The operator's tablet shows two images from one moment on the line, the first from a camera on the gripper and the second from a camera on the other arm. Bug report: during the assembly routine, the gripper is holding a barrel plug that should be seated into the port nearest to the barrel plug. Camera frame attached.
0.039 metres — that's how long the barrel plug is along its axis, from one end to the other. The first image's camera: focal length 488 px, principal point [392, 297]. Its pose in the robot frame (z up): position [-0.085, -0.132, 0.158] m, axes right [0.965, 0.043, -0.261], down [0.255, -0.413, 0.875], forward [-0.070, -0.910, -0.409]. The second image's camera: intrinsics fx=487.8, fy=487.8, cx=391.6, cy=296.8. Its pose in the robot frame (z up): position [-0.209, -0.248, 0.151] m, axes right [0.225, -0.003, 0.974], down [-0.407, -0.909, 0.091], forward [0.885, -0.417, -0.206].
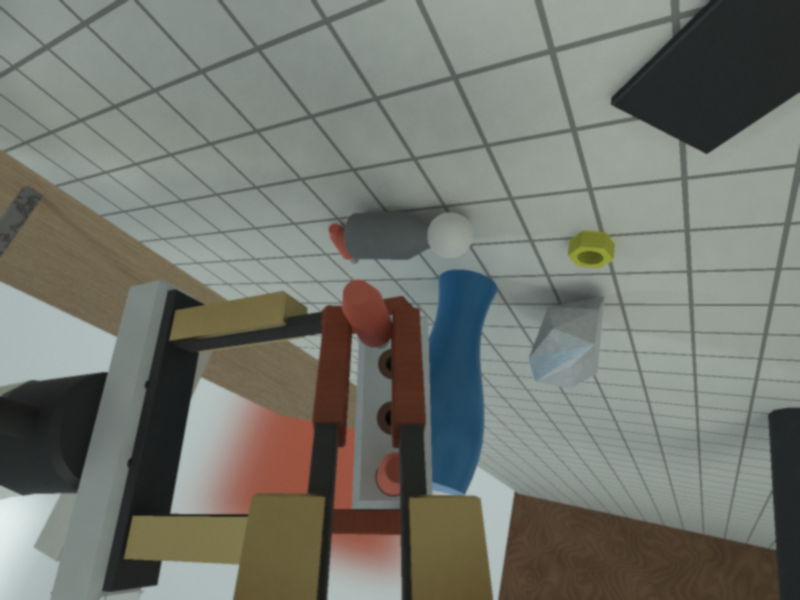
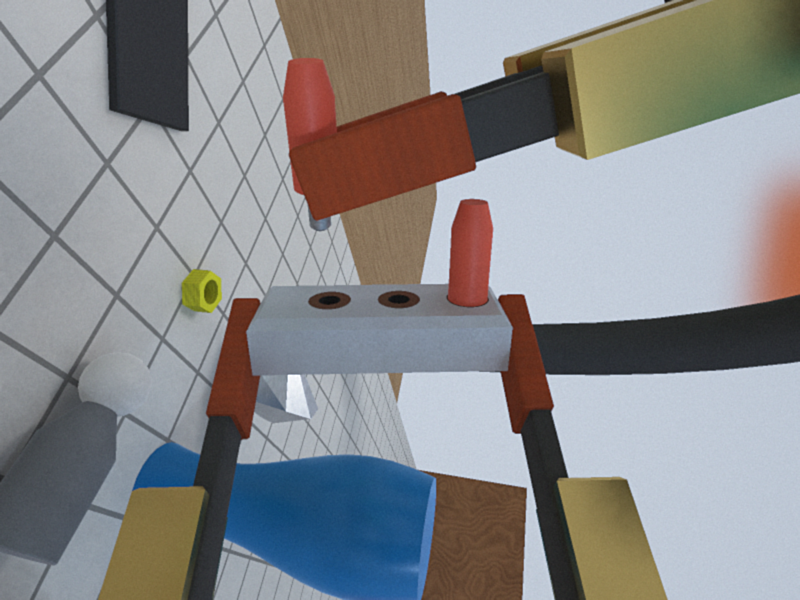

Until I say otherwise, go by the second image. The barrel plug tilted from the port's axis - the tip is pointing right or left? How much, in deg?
Right, 1°
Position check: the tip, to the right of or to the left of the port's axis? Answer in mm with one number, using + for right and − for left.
-1.1
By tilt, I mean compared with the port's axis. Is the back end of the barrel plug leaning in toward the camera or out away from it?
toward
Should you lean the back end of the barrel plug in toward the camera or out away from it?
away
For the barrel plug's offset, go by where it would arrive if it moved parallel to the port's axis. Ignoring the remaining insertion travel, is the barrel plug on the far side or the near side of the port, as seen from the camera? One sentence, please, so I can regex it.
It is on the near side.
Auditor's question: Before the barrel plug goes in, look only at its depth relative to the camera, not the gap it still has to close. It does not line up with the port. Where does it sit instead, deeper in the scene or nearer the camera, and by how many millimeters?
Nearer the camera, 5.3 mm
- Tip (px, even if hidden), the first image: [381, 342]
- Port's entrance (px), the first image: [394, 363]
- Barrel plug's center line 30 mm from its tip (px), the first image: [363, 305]
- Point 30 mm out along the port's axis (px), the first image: [399, 336]
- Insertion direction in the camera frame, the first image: [-0.05, 0.41, 0.91]
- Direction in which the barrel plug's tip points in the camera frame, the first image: [0.14, 0.41, 0.90]
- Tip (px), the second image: [320, 227]
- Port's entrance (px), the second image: [329, 300]
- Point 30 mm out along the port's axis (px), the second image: [323, 195]
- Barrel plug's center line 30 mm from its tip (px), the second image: [309, 104]
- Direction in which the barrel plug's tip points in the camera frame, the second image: [0.00, 0.82, 0.58]
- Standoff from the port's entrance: 22.8 mm
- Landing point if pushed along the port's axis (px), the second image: [326, 308]
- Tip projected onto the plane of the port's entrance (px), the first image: [379, 362]
